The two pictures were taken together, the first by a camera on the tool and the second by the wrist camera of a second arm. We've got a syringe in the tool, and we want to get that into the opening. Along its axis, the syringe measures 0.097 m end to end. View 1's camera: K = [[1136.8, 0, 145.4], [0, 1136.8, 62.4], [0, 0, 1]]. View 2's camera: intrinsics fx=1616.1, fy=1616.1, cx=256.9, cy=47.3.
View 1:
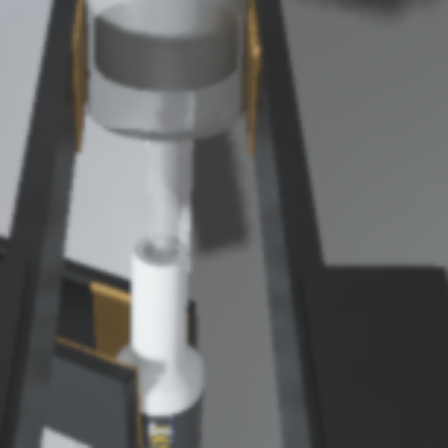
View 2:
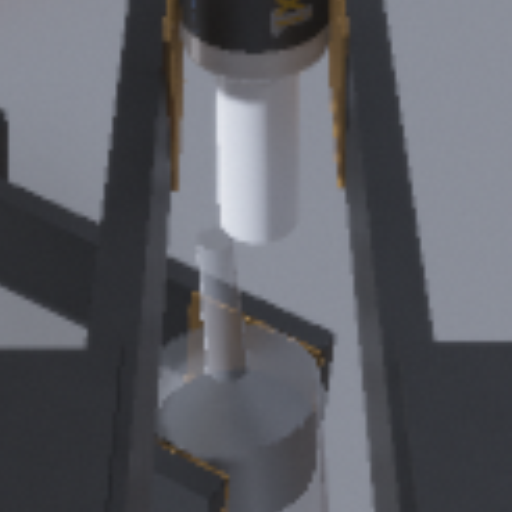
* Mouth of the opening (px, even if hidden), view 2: [259, 217]

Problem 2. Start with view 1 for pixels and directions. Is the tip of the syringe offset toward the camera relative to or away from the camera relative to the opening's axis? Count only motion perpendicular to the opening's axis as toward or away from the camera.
Toward

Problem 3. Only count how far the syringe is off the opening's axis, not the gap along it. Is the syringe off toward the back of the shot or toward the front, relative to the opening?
Toward the front
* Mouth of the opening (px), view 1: [160, 250]

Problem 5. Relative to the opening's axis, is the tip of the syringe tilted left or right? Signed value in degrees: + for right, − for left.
1

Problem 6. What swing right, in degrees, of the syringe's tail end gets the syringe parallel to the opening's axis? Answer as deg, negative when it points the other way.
1
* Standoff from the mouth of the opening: 6 mm
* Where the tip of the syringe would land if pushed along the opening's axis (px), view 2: [213, 196]
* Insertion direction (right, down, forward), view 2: [-0.01, -0.82, -0.57]
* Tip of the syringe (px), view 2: [214, 238]
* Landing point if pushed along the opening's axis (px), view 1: [164, 275]
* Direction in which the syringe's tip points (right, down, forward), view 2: [-0.06, -0.85, -0.53]
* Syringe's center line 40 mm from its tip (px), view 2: [239, 487]
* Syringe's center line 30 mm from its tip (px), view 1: [165, 57]
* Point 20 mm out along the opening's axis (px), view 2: [261, 349]
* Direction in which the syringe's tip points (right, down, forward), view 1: [0.00, 0.92, 0.39]

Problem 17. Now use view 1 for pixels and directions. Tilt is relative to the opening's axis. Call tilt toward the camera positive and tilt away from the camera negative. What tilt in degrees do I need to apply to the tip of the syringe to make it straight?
-4°

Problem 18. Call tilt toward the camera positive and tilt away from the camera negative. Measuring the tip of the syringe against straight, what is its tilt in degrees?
+4°
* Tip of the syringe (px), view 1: [165, 242]

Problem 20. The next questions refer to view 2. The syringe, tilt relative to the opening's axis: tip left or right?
Left

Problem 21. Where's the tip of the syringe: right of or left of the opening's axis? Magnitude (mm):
Left, 5 mm
